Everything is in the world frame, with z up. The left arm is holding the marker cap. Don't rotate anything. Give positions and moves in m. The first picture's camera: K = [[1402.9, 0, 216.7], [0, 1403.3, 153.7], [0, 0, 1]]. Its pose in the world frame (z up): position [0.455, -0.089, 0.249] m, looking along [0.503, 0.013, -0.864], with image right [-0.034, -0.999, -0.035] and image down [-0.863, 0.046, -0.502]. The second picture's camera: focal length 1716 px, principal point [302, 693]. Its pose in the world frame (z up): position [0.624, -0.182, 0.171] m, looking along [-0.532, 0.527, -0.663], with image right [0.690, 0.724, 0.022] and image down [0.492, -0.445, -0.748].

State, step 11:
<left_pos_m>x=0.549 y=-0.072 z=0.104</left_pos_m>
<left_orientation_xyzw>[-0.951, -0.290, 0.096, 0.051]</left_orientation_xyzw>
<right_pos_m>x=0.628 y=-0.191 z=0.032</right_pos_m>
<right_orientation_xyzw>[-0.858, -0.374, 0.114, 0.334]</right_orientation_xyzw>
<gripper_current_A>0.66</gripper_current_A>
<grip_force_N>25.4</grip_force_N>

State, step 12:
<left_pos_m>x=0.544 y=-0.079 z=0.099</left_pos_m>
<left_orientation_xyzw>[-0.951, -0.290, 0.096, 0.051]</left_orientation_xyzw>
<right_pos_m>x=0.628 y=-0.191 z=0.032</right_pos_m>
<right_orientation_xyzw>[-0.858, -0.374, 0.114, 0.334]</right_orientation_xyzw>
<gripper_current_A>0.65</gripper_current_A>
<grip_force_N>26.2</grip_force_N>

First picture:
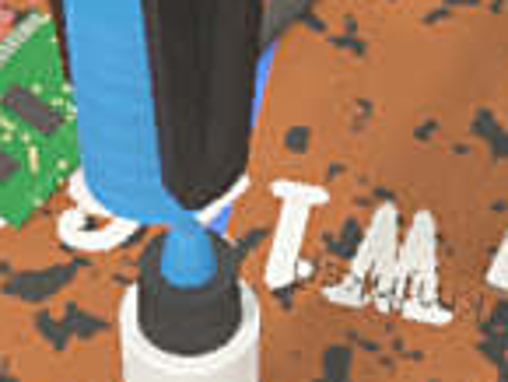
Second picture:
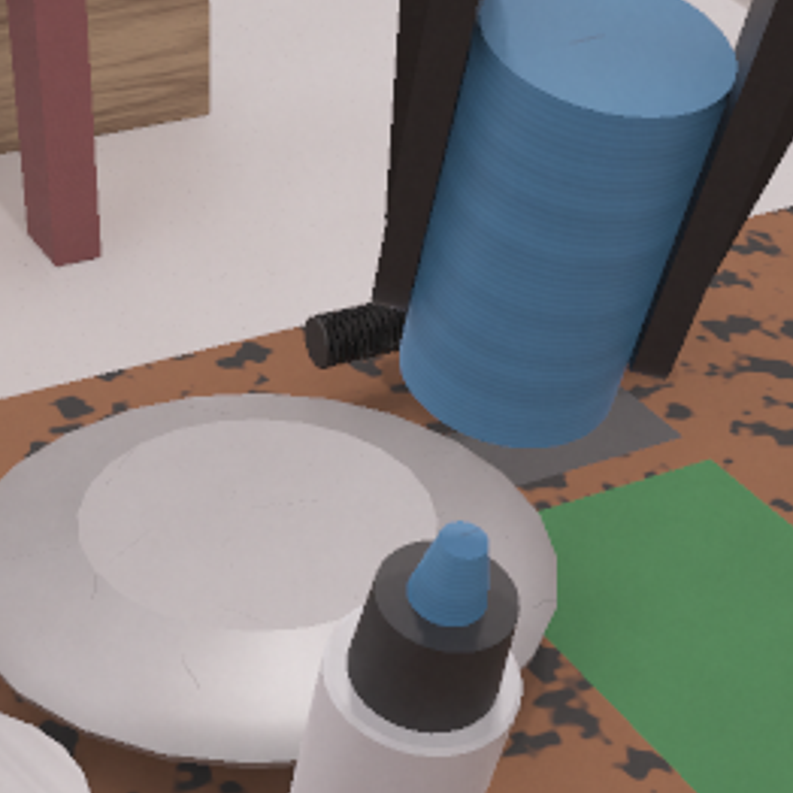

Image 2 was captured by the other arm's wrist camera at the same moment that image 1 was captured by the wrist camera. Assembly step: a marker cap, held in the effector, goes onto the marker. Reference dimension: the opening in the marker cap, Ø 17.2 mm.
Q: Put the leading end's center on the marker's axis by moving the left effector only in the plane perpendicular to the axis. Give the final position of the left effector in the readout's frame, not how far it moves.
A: x=0.547 y=-0.083 z=0.098
